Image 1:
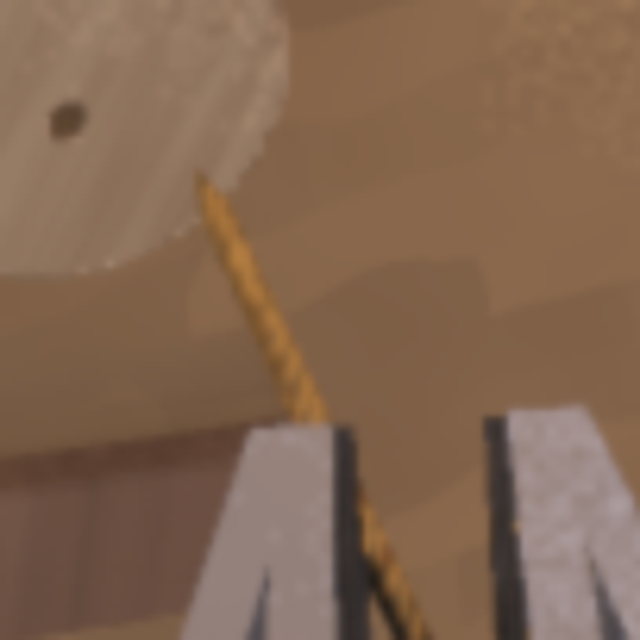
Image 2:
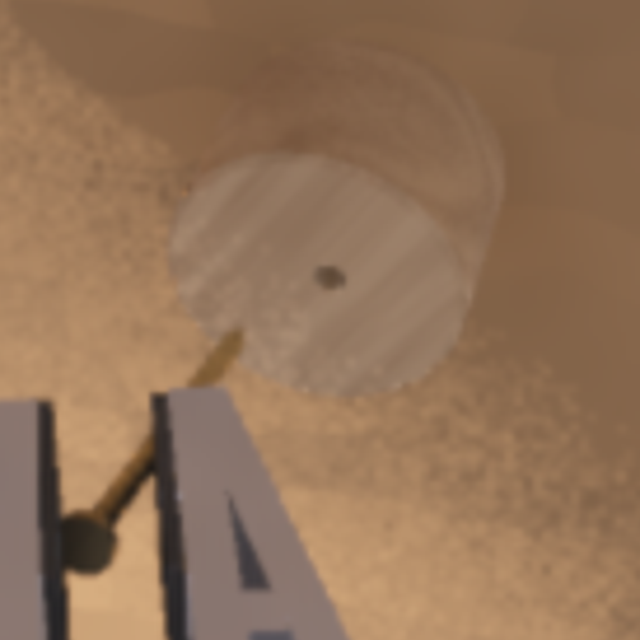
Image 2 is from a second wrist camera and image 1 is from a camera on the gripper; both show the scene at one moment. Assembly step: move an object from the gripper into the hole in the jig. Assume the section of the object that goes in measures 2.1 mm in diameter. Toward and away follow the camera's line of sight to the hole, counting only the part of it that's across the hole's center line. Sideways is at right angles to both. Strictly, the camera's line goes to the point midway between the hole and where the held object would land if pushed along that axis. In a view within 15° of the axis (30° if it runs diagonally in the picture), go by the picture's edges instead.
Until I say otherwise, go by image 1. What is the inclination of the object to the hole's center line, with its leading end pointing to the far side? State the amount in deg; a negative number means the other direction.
-18
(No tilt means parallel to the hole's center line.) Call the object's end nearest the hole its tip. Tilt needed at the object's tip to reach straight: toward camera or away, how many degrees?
Away, 18°
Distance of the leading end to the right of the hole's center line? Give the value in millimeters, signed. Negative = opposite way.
5.2
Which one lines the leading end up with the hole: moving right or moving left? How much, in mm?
5.2 mm left
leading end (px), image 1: [195, 170]
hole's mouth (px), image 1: [67, 123]
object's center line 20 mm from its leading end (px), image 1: [318, 435]
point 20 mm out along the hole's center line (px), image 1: [176, 301]
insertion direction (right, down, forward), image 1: [-0.41, -0.51, 0.76]
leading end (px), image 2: [243, 328]
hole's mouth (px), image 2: [329, 278]
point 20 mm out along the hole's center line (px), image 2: [269, 428]
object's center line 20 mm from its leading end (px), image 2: [178, 417]
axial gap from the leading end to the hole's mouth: 8.6 mm
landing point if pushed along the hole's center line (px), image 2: [270, 268]
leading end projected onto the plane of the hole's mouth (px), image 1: [148, 99]
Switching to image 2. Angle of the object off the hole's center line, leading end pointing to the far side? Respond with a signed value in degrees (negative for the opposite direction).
19
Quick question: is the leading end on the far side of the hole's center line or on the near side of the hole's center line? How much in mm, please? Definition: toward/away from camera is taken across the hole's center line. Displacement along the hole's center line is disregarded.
1.6 mm to the far side
